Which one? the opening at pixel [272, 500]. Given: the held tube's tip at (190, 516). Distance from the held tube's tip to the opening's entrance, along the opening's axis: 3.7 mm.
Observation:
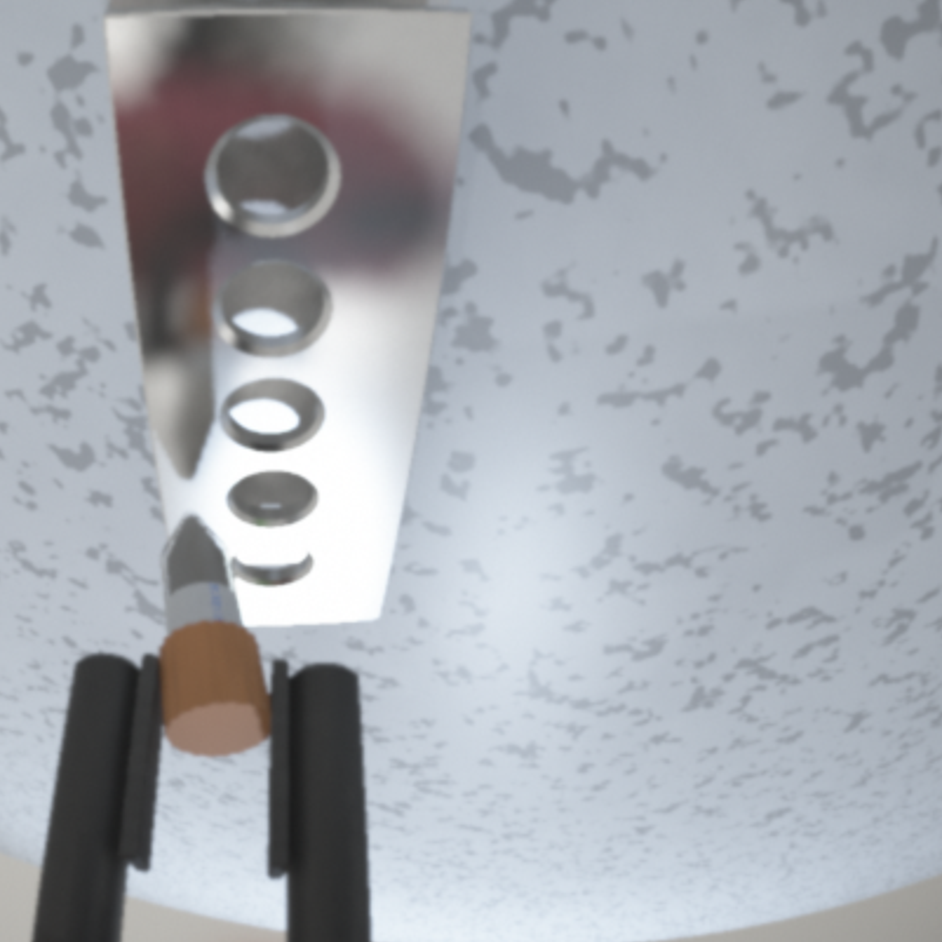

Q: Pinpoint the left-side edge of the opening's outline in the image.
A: (231, 500)
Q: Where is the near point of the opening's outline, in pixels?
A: (274, 473)
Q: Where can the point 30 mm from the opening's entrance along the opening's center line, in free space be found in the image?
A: (281, 675)
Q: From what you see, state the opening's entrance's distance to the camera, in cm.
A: 11.3 cm
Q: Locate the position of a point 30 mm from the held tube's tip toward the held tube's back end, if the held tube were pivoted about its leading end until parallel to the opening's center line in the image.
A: (182, 698)
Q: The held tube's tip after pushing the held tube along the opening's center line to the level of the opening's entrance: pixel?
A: (191, 498)
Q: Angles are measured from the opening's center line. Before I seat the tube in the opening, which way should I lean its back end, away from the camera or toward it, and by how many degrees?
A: Away from the camera, by 10 degrees.
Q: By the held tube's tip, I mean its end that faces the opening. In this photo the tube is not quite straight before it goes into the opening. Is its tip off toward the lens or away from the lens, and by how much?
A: Away from the lens, 10°
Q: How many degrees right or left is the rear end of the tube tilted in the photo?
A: 7° right.
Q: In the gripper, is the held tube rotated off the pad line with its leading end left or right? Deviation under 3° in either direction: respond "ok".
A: Left
